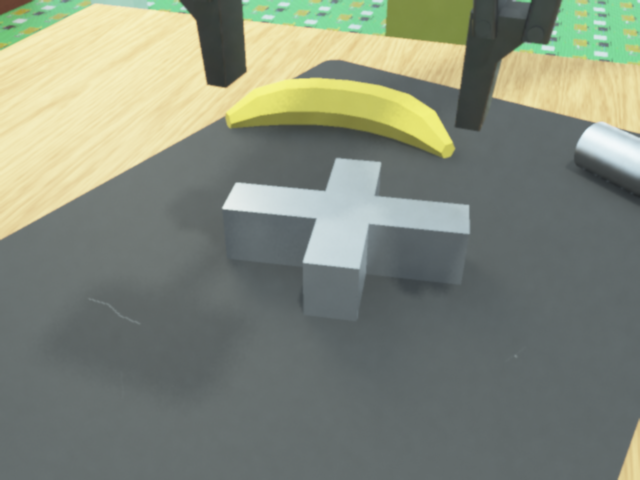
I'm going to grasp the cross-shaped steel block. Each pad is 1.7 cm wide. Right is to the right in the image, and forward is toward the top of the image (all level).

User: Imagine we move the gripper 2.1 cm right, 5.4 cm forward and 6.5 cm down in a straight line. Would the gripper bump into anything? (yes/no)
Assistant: no
